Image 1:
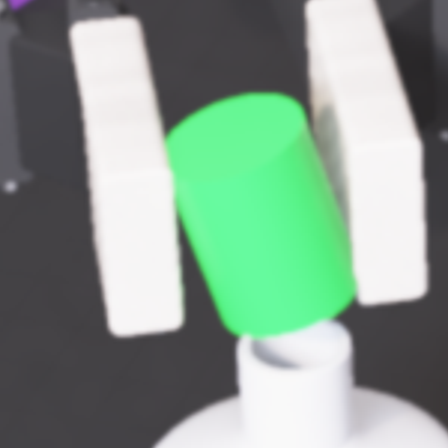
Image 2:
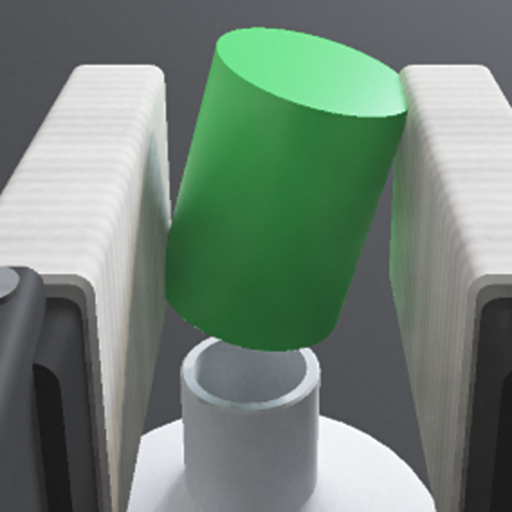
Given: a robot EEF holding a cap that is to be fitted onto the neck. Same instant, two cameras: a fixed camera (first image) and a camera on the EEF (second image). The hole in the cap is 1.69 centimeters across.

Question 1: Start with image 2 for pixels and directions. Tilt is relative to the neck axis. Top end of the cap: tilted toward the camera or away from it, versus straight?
Toward
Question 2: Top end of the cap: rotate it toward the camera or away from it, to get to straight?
Away
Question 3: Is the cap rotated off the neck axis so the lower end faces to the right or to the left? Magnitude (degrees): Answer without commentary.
left, 15 degrees
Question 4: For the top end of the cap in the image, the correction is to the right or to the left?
left
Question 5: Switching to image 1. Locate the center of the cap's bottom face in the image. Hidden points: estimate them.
(292, 294)
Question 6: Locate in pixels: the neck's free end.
(294, 344)
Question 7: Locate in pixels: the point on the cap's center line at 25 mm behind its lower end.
(236, 151)
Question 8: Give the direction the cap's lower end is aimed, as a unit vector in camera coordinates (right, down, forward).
[0.22, 0.83, 0.52]
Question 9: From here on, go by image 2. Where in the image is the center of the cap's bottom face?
(248, 293)
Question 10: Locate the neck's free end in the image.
(250, 367)
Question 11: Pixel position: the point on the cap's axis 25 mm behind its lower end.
(309, 90)
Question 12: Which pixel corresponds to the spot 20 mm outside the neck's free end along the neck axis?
(247, 208)
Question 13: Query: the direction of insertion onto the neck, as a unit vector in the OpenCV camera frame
[0.00, 0.93, 0.37]
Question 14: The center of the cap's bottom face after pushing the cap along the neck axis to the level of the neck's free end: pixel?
(249, 362)
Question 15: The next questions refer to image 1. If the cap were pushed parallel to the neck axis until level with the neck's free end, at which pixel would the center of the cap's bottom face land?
(295, 347)
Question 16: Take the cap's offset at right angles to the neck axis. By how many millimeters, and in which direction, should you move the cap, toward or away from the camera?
0.8 mm away from the camera
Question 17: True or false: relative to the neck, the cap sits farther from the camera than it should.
False
